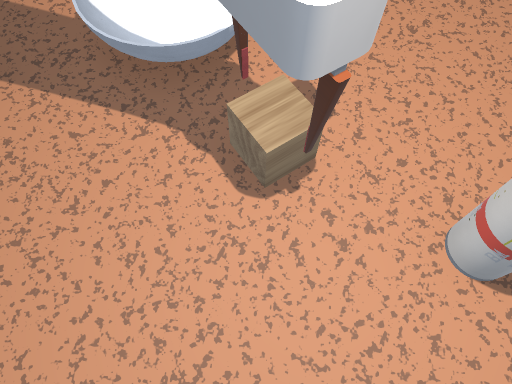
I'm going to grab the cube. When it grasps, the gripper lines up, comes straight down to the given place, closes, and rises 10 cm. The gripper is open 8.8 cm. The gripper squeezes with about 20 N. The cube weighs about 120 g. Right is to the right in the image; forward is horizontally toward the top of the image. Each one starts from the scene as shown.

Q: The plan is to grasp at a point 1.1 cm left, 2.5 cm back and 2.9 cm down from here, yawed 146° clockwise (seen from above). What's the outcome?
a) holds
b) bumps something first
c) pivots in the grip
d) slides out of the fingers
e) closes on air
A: d

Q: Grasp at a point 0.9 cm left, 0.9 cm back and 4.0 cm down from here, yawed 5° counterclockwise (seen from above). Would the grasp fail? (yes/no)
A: no

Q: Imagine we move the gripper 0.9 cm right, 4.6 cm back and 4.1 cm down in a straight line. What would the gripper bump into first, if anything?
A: The cube

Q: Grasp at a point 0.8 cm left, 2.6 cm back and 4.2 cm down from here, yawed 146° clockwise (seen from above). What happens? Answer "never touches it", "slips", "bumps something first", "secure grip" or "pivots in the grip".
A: slips

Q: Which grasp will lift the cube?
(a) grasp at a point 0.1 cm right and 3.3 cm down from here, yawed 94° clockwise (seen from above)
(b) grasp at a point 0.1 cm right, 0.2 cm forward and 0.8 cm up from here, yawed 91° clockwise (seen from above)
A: (a)

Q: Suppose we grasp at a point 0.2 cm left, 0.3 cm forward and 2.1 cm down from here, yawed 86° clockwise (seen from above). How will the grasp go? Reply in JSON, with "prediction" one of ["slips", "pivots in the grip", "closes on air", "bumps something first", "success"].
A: {"prediction": "success"}

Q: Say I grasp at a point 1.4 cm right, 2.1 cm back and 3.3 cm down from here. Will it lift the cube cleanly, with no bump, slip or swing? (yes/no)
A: no

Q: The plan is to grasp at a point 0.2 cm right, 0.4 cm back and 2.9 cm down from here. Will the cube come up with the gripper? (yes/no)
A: yes
